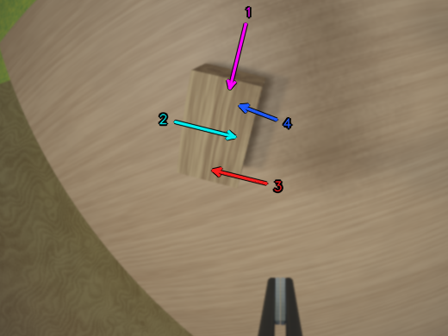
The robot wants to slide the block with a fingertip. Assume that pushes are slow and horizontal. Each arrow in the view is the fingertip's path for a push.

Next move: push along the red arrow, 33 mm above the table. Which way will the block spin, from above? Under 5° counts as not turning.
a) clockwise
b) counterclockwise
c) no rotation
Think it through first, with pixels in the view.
The push goes from [266, 183] to [213, 170].
In the view, it goes mostly left.
The center of mass is at [220, 124]. Projected to the push's height, it's at [217, 128].
The push's line passes below the center of mass.
Pushing left, below the center of mass, turns it clockwise.
Answer: a
